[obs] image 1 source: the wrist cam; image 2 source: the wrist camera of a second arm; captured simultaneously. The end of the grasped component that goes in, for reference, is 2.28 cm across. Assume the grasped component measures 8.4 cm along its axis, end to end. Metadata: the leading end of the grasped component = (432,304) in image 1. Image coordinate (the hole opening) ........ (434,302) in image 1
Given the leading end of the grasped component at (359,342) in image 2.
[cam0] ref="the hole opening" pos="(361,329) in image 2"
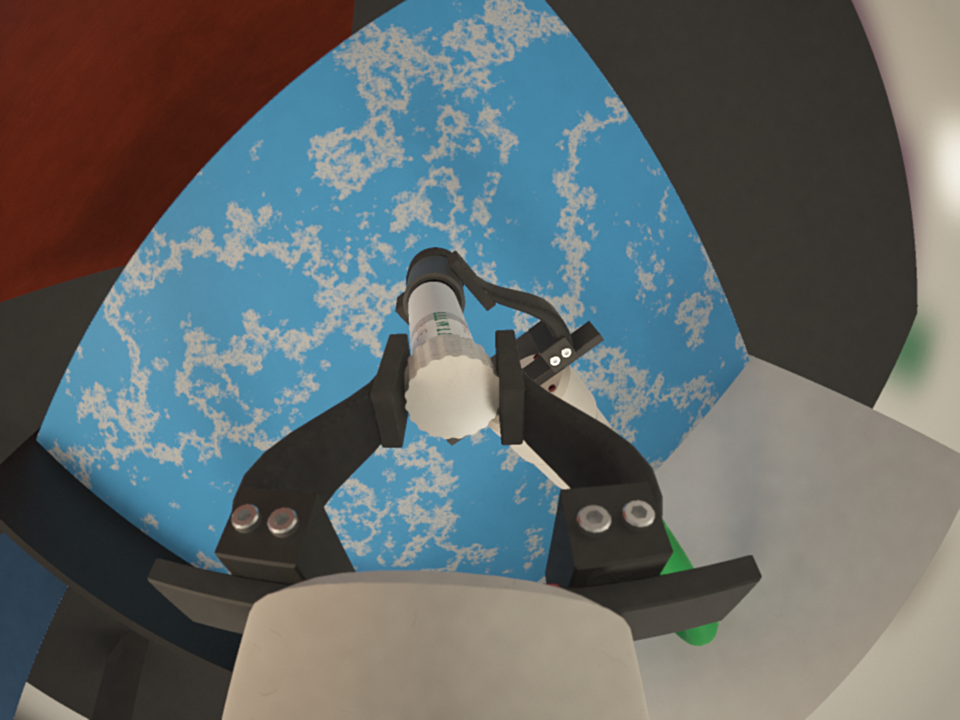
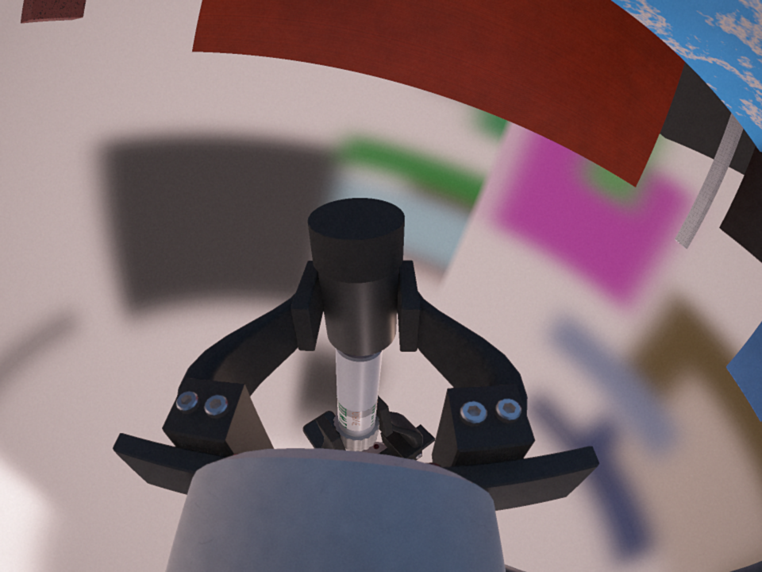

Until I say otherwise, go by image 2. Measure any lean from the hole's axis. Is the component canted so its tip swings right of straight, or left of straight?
Right
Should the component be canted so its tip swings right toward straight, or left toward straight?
Left
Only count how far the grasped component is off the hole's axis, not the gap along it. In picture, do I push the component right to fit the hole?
Yes
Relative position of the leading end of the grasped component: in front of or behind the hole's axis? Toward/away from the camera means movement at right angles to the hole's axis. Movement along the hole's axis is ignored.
Behind
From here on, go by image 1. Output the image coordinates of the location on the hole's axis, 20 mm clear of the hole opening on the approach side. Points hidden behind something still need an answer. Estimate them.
(433,317)
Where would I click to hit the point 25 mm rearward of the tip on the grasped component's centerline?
(437,324)
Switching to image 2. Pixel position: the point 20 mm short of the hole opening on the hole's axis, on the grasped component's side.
(363,358)
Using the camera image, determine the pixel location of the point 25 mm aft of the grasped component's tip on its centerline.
(358,376)
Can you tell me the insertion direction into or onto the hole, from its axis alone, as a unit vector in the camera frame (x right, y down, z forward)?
[0.00, -0.80, -0.61]
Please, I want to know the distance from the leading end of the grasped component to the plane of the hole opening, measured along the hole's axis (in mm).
11.6
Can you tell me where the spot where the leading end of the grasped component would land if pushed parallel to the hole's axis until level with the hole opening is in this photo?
(358,325)
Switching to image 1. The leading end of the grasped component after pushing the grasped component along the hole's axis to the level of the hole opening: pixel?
(433,296)
